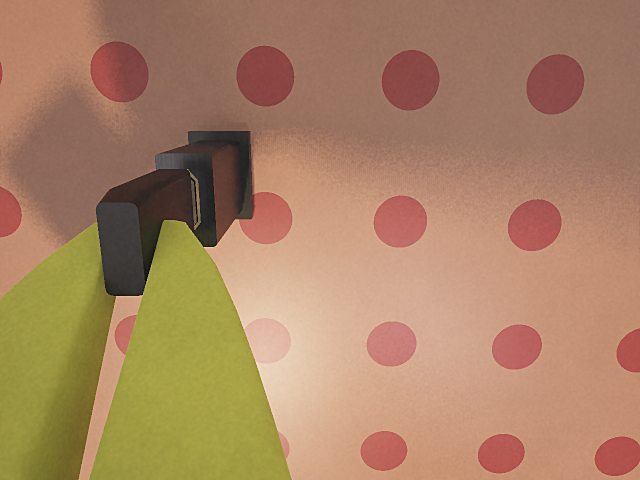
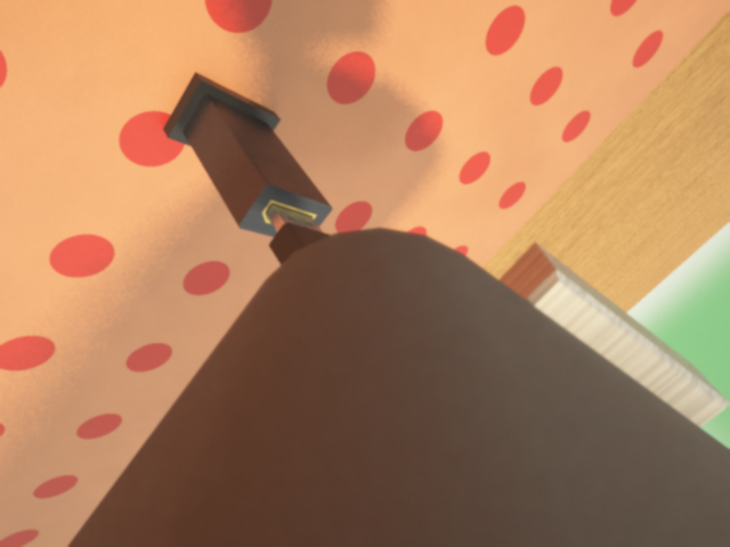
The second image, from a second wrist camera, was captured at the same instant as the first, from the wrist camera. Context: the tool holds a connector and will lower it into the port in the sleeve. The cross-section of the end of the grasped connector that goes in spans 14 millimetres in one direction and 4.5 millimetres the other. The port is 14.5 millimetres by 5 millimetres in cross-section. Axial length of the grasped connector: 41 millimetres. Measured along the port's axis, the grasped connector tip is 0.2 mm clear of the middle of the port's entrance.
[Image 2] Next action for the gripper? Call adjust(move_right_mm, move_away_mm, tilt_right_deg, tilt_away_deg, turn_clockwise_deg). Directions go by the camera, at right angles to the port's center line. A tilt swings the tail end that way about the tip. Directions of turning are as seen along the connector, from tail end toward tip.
adjust(0.1, 0.1, 0, 0, 0)
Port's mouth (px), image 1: [186, 201]
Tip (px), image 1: [186, 202]
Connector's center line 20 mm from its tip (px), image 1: [161, 220]
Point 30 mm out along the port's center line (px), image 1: [145, 232]
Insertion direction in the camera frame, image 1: [0.00, -0.27, 0.96]
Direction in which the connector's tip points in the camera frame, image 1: [0.00, -0.27, 0.96]
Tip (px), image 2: [288, 217]
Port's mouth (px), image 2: [288, 217]
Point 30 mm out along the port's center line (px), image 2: [345, 300]
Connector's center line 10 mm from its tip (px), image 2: [305, 243]
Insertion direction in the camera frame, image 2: [-0.51, -0.68, 0.53]
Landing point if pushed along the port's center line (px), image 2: [287, 217]
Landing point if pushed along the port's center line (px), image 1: [186, 202]
